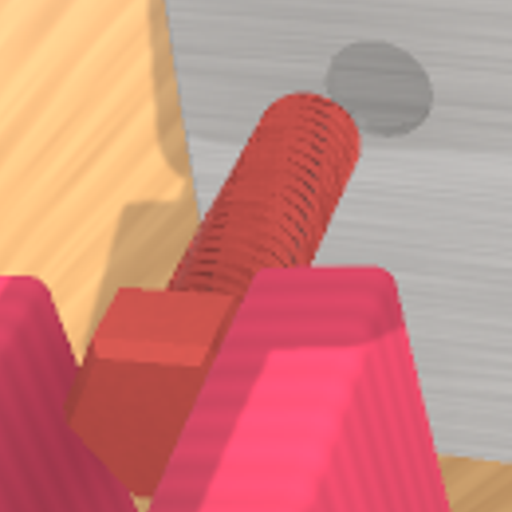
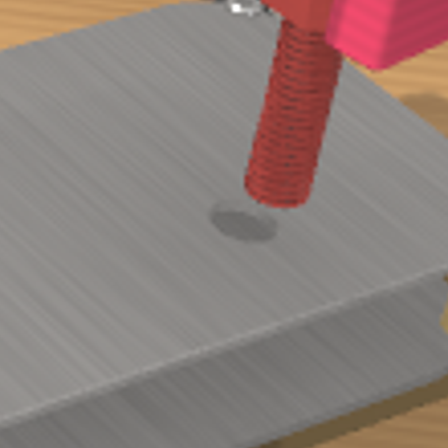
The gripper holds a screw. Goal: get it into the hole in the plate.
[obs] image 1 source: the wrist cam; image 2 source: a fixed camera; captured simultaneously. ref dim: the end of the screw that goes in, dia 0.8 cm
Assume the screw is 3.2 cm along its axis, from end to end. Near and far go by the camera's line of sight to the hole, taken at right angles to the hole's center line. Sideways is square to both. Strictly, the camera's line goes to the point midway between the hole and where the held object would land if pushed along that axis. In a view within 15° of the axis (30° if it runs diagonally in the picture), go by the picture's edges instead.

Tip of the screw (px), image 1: (311, 136)
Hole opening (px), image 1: (378, 89)
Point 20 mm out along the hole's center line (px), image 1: (289, 251)
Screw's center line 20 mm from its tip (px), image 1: (224, 309)
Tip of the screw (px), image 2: (276, 191)
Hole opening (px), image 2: (243, 221)
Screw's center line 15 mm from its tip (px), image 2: (301, 85)
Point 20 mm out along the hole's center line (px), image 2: (285, 85)
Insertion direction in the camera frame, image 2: [-0.12, 0.80, 0.58]
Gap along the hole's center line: 6.6 mm
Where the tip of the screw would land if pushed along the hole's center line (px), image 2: (262, 235)
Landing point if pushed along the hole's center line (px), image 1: (339, 89)
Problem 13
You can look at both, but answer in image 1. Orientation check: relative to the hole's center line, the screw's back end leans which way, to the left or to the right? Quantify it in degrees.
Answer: 1.8° right
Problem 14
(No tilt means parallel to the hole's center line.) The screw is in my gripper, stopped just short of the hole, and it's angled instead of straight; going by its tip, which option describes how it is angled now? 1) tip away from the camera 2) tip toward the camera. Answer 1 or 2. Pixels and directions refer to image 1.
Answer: 1
